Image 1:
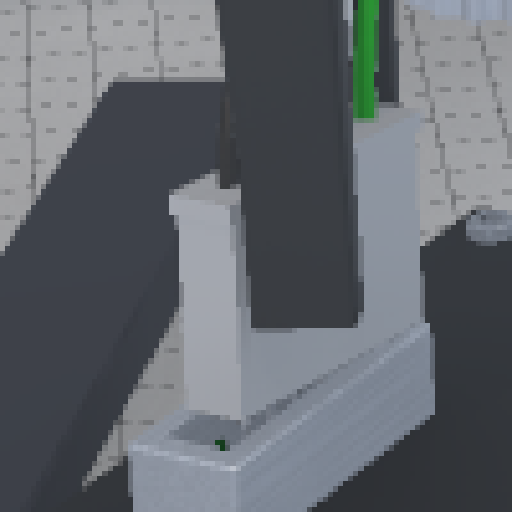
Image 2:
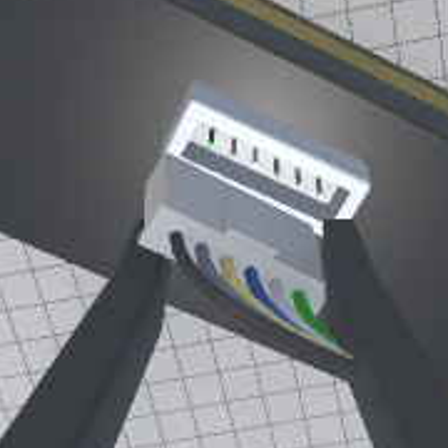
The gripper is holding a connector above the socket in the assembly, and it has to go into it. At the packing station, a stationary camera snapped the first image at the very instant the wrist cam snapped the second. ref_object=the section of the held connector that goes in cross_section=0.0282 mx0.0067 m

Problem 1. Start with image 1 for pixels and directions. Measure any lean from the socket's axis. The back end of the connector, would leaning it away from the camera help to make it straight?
No
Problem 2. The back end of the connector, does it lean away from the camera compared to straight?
Yes
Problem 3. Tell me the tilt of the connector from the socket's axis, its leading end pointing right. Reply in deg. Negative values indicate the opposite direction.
-0.9
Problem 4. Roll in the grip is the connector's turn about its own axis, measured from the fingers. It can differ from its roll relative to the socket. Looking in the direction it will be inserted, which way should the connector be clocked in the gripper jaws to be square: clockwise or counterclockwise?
Counterclockwise
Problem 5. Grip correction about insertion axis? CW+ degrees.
-29.7°
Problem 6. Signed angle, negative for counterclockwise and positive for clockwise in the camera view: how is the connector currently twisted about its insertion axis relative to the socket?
3.4°
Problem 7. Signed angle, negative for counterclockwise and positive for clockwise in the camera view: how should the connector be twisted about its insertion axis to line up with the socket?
-3.4°
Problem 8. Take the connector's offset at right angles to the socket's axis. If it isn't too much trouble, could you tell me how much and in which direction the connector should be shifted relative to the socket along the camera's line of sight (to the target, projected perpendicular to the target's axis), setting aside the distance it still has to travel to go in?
7 mm away from the camera
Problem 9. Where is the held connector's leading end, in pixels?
(307, 366)
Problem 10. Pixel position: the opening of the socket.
(283, 380)
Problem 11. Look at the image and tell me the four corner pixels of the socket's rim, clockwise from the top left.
(165, 436), (335, 314), (396, 327), (227, 451)
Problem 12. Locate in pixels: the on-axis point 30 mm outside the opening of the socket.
(265, 100)
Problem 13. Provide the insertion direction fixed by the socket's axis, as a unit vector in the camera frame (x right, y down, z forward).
[0.01, 0.97, 0.26]
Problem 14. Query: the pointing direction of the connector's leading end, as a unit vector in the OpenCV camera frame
[0.01, 0.98, 0.18]
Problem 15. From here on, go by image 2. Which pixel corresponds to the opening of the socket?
(266, 174)
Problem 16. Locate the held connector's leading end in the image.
(229, 204)
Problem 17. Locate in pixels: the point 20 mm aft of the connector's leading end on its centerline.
(237, 260)
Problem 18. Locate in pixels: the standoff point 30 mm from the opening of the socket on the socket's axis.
(269, 255)
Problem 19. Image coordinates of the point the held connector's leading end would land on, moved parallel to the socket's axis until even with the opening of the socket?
(230, 193)
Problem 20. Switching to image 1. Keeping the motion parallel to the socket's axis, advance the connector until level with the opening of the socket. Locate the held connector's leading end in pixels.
(310, 408)
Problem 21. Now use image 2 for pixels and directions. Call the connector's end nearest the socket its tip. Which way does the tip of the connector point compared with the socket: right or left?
Left
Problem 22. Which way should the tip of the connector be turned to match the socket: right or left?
Right
